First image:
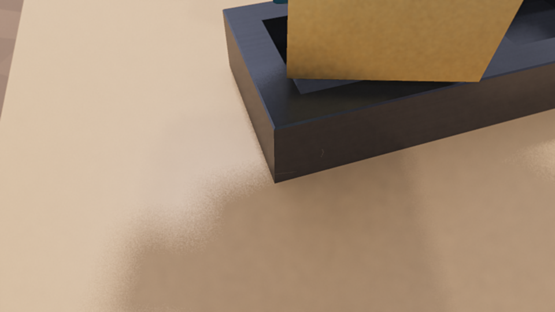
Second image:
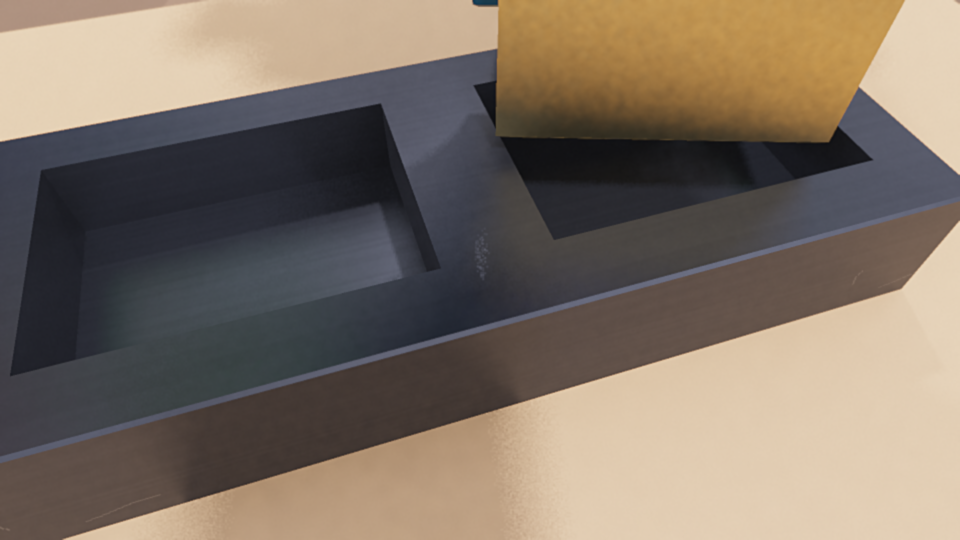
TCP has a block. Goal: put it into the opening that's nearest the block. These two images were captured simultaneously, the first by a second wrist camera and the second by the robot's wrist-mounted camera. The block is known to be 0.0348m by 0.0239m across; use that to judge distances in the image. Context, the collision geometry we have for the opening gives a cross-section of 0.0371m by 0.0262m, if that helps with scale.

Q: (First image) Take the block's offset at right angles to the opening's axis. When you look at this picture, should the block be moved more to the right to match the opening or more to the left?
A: left
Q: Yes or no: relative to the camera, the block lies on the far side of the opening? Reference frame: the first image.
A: No
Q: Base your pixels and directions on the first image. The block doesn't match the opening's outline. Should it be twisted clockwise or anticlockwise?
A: anticlockwise
